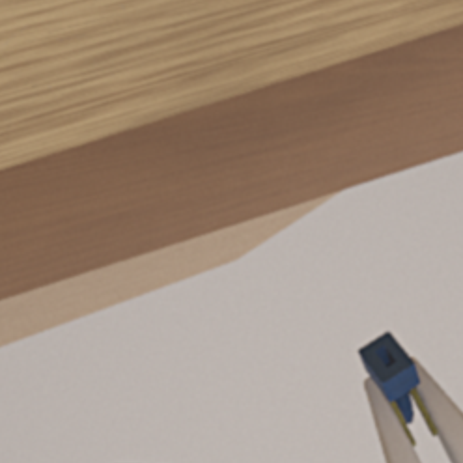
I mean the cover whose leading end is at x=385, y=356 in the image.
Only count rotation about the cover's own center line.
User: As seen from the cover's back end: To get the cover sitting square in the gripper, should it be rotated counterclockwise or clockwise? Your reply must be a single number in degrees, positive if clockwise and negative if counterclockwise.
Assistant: -6.6
